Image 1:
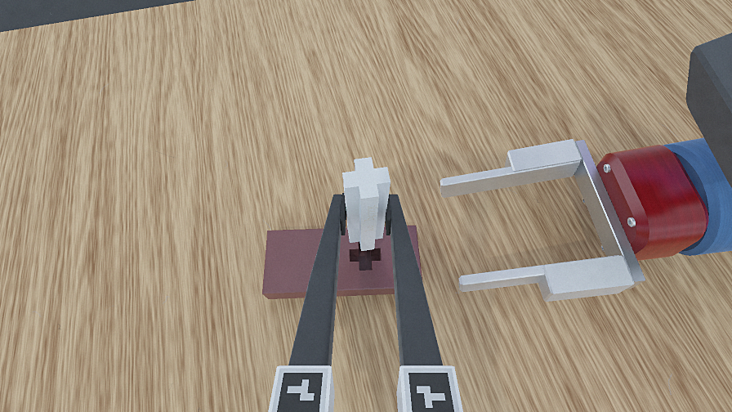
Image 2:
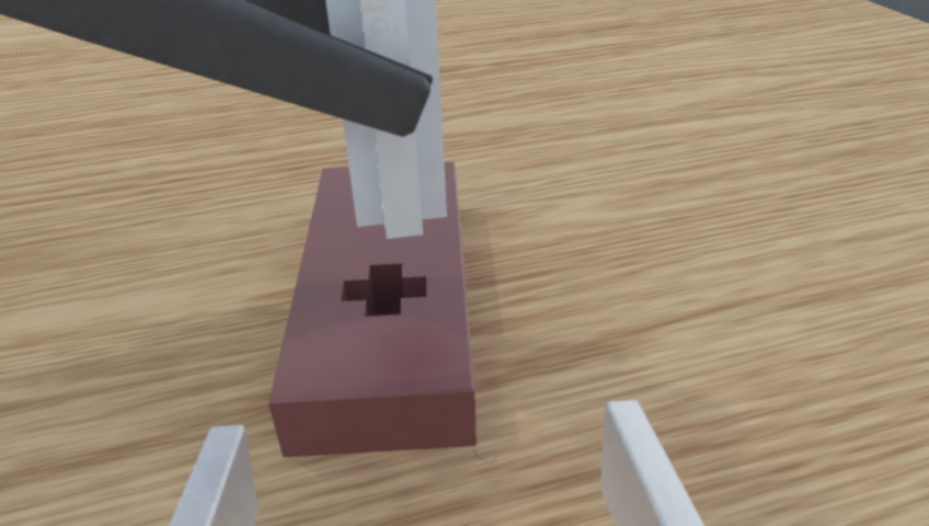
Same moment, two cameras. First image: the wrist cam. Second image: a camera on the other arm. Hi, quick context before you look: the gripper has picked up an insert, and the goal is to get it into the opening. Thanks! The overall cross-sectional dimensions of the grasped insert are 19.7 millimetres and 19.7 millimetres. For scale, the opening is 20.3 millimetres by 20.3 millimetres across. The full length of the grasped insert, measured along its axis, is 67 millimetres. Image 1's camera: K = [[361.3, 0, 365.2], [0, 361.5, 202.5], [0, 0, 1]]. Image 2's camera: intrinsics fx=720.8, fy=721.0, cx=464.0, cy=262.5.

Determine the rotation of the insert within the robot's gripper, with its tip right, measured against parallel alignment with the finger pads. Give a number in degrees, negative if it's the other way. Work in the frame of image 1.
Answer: 0

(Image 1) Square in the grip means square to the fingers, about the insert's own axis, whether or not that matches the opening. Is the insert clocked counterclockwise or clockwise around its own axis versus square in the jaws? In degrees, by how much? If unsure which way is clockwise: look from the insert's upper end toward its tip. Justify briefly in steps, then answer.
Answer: Across its tip, its midline runs from (348, 236) to (381, 232)
Square in the fingers, that would run from (348, 234) to (381, 234)
So it's rolled about 9° counterclockwise
Final answer: counterclockwise, 9°

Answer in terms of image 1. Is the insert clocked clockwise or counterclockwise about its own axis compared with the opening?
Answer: counterclockwise

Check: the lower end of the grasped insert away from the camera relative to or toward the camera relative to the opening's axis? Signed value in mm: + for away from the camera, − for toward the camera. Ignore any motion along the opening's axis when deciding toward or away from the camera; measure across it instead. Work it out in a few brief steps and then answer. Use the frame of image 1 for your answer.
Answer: Image 1: tip at (365, 234), opening at (365, 254)
Image 2: tip at (400, 212), opening at (384, 288)
Let g be the gap along the axis, d the offset away from image 1's camera, and s the offset to the right in image 1
s ≈ -0.3 mm
In image 1 it looks 12.0 mm out along the axis: 0.31 g + 0.95 d = 12.0
In image 2 it looks 16.4 mm out along the axis: 0.8 g - 0.1 d - 0.6 s = 16.4
Solving: g = 21.0 mm, d = 5.8 mm
Final answer: 5.8
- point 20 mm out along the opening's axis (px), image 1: (365, 244)
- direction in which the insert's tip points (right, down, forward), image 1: [-0.01, 0.44, 0.90]
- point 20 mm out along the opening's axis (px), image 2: (376, 218)
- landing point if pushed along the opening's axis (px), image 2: (407, 287)
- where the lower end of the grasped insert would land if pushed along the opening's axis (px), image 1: (364, 246)
